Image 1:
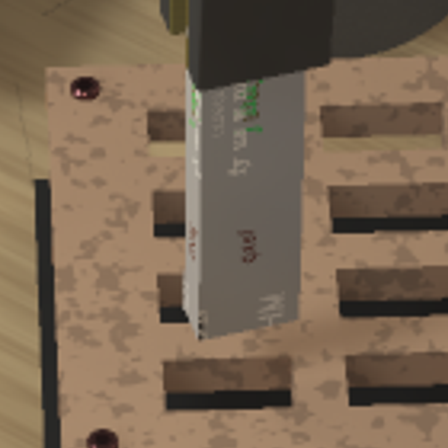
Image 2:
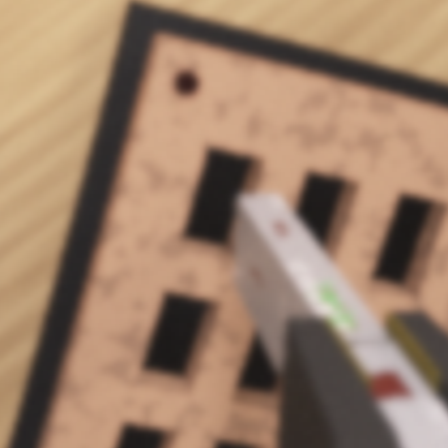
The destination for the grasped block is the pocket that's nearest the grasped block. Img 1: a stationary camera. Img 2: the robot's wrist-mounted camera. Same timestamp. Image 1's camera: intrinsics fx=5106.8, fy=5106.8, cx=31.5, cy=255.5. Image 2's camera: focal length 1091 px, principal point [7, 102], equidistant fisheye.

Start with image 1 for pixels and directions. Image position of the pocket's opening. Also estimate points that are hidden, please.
[229, 383]
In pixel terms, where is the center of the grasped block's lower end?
[241, 316]
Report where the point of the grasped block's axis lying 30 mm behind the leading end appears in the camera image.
[244, 153]
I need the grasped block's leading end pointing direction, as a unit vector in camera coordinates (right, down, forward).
[0.02, 0.73, 0.69]
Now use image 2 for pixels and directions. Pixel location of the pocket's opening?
[221, 204]
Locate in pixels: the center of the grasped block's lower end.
[254, 238]
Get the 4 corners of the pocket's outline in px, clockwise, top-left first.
[207, 144], [265, 158], [234, 261], [176, 249]
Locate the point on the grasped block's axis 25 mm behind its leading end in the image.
[294, 301]
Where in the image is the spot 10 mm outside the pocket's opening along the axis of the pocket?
[233, 224]
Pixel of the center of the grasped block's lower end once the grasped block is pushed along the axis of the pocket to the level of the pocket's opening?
[243, 221]
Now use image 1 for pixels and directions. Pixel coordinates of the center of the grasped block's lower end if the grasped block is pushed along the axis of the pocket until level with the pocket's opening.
[241, 360]
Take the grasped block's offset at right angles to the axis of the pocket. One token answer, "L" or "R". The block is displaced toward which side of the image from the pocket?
R
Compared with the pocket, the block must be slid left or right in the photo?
Left
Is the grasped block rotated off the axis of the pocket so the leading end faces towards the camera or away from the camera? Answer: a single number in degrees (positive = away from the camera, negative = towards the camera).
0
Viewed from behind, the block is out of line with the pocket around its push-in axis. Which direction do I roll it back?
Clockwise
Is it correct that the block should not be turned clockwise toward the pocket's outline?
No
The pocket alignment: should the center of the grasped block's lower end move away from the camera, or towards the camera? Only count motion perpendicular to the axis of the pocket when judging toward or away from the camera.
Towards
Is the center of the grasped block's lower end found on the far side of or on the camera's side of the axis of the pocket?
Far side
